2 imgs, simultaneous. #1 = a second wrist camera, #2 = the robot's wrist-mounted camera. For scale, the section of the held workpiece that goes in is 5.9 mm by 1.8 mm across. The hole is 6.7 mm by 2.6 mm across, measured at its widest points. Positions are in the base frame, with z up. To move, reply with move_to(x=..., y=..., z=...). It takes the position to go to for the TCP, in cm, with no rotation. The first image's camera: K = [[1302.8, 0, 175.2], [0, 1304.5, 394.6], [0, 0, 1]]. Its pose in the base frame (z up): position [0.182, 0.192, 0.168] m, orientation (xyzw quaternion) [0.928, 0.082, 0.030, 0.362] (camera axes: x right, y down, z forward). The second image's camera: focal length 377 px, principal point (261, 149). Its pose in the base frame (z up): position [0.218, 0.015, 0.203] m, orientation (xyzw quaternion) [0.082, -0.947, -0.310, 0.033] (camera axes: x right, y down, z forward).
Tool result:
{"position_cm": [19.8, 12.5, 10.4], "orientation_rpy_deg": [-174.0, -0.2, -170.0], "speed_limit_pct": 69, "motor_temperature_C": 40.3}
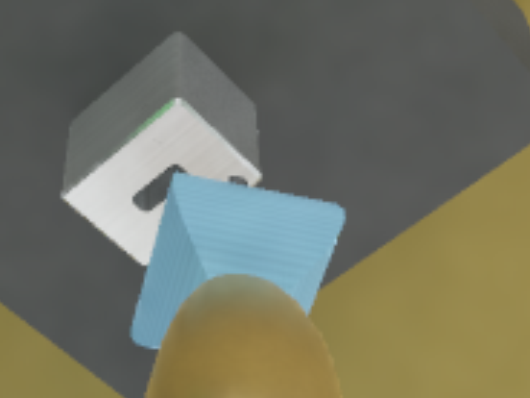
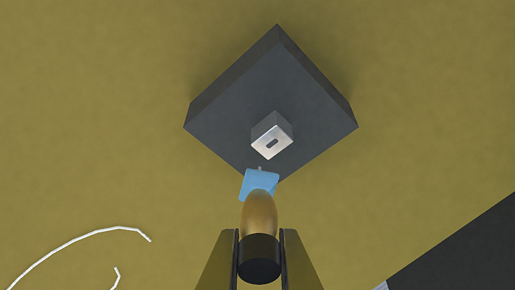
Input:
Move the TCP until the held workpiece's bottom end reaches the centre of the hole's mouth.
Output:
move_to(x=19.3, y=11.7, z=9.2)
